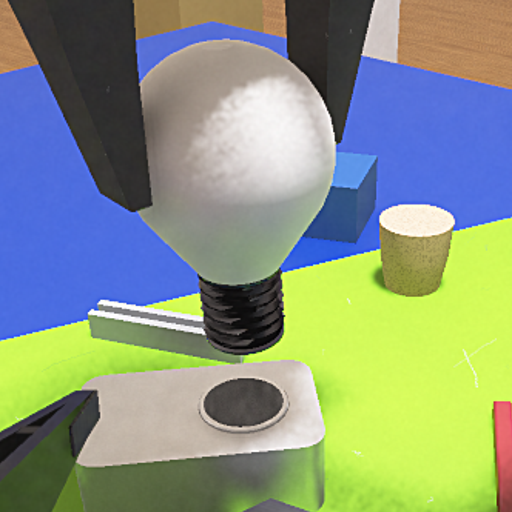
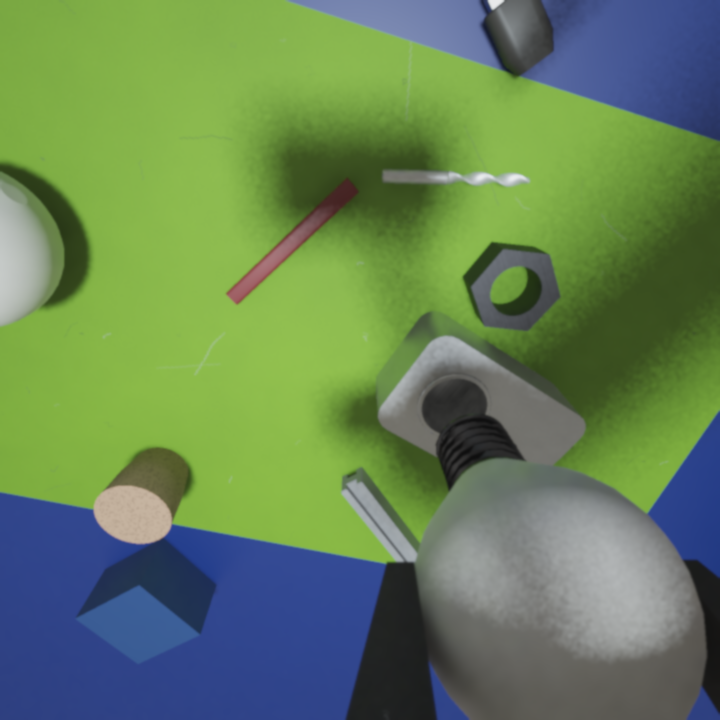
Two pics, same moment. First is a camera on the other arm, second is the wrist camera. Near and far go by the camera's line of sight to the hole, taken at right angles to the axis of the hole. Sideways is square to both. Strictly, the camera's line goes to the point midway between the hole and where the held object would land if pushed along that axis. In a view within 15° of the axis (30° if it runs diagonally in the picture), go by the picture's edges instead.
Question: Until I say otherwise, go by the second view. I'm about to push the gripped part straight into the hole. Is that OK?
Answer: Not yet. Tilt the gripped part's rear end 2.2 degrees left, pivoting on its leading end. Shift the gripped part 0.1 cm left and 0.3 cm away from the camera. Then slide it straight in.
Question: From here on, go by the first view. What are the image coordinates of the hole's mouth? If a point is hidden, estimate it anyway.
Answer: (243, 401)
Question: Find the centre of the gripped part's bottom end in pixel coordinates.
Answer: (245, 333)
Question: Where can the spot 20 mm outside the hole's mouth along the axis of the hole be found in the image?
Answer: (240, 353)
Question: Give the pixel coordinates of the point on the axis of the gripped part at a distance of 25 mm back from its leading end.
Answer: (238, 265)
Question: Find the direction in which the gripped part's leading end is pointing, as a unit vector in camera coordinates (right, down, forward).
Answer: [0.05, 0.80, 0.59]
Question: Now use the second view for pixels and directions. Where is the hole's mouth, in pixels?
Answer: (454, 407)
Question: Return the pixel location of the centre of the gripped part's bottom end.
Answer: (471, 442)
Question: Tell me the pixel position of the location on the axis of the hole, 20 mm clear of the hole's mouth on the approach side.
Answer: (465, 435)
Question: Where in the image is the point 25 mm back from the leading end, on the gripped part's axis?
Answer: (493, 491)
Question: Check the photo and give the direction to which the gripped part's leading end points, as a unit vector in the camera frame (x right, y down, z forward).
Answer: [-0.05, -0.41, 0.91]
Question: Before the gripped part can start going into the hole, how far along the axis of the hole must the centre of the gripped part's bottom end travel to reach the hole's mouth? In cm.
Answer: 2.9 cm
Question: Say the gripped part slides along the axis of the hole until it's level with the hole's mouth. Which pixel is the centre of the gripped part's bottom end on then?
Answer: (454, 401)
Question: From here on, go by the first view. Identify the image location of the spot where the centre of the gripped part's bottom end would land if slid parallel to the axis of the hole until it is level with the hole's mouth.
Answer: (249, 405)
